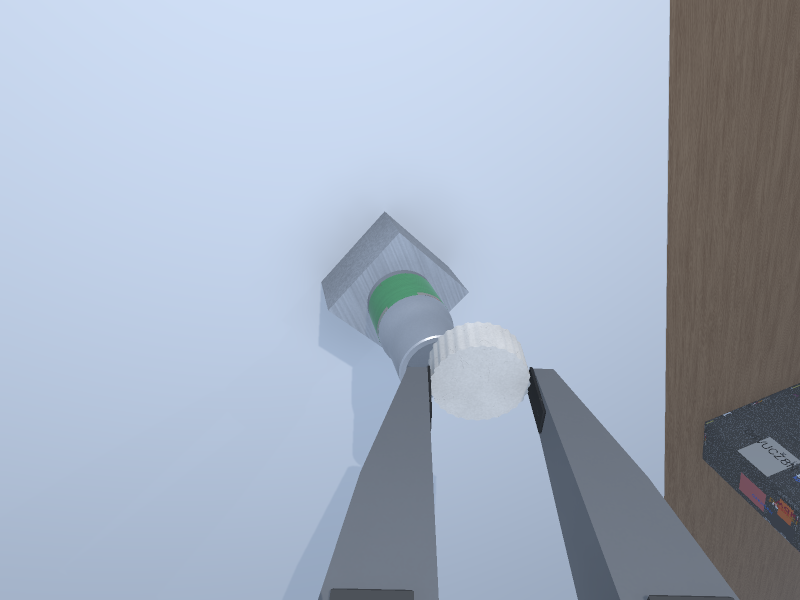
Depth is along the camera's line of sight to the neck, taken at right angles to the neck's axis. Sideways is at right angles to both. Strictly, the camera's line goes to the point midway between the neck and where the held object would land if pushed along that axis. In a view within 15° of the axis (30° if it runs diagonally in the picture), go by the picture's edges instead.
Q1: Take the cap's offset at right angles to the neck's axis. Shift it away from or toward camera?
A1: Away
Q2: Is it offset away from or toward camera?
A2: Toward
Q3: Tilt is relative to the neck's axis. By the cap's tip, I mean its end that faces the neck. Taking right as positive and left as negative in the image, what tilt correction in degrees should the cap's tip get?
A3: -15.6°
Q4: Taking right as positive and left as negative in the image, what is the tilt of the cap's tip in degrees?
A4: 15.6°
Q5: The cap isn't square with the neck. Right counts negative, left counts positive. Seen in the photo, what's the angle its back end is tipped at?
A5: 15.6°
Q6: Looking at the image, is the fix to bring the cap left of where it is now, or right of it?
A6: The fix is to bring it left.
